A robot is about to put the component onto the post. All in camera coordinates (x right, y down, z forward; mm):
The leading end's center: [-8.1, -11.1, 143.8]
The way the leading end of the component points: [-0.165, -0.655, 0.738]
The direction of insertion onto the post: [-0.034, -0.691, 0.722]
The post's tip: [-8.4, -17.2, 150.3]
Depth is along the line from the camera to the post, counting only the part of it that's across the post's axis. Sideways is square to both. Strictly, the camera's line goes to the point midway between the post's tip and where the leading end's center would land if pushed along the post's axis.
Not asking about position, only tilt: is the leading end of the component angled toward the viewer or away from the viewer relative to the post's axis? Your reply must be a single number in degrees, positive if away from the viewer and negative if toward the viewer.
2.5
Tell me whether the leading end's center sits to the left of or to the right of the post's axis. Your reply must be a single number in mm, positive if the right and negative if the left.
0.0
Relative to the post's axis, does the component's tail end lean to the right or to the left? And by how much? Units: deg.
Right, 7.4°
